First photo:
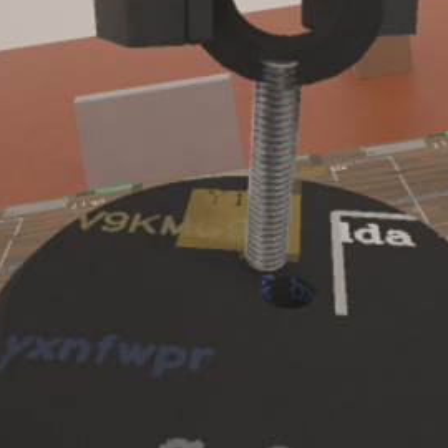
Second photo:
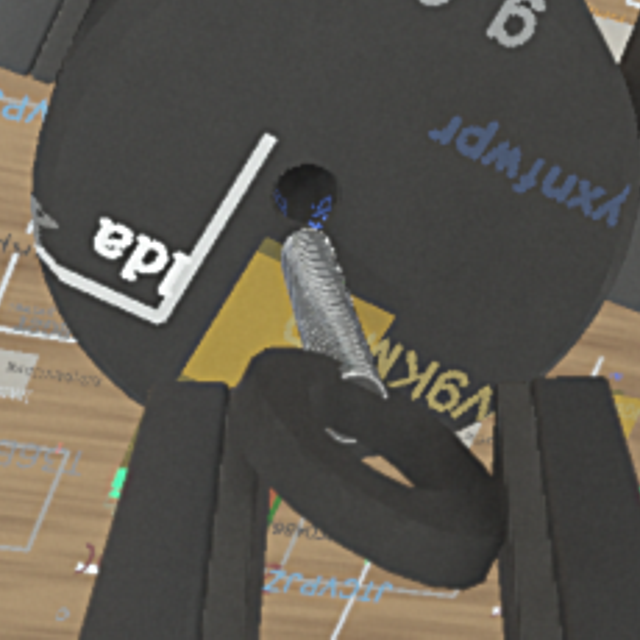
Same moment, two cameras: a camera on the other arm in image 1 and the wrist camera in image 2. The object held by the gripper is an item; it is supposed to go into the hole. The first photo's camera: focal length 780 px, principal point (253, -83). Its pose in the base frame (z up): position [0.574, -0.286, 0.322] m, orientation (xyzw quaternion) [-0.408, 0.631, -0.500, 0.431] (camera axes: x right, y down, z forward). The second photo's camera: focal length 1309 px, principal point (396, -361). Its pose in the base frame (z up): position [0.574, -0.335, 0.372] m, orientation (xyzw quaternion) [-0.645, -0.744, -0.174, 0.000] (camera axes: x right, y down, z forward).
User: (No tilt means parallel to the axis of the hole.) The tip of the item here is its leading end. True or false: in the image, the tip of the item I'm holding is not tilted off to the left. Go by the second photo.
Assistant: False
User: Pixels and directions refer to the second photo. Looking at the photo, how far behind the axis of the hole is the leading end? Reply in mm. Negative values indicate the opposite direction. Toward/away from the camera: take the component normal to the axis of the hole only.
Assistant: 5.4
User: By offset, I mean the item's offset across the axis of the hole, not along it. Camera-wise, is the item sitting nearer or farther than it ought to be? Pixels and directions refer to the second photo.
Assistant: farther
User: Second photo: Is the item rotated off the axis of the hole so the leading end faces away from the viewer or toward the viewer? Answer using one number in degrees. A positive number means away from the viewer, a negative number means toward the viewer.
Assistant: 14
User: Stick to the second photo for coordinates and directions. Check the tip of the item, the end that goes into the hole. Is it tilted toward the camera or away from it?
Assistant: Away from it
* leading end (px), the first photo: (265, 255)
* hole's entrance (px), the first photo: (287, 289)
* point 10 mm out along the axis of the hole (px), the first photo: (290, 205)
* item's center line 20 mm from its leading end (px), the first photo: (275, 117)
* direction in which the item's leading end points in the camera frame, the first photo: [-0.05, 0.91, 0.41]
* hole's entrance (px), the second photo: (306, 195)
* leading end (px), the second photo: (306, 255)
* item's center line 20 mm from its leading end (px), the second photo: (337, 354)
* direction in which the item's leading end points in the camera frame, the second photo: [-0.19, 0.08, 0.98]
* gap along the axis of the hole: 1.0 mm
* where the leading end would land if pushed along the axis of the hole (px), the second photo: (306, 248)
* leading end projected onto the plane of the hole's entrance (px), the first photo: (265, 263)
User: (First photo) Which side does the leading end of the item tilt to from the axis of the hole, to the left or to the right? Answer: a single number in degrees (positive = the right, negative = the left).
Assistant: -2
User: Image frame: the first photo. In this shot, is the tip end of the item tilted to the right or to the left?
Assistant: It's tilted to the left.
